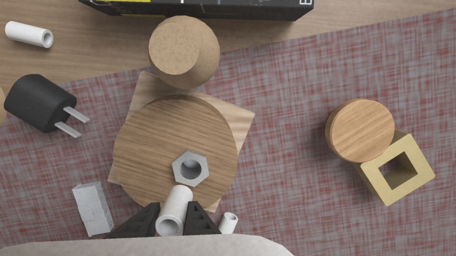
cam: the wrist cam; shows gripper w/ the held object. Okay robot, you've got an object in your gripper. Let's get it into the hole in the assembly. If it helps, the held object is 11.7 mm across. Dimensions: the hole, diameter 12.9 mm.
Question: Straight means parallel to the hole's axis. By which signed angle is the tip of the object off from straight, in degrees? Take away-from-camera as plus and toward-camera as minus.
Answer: -6°
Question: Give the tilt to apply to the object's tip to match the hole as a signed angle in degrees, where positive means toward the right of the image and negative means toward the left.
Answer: -6°
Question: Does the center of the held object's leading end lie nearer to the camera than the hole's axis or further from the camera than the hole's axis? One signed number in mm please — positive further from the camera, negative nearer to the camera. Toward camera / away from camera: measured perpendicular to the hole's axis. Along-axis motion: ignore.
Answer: 1.1
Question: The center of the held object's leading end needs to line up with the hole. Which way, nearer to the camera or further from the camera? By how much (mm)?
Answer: nearer, 1.1 mm
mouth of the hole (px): (190, 169)
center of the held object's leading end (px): (180, 195)
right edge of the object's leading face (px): (192, 197)
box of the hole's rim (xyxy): [179, 159, 201, 179]
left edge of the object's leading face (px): (169, 193)
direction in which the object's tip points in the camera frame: [0.04, -0.31, 0.95]
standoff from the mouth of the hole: 30.4 mm
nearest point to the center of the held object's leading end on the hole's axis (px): (186, 194)
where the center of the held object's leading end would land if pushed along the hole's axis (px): (185, 170)
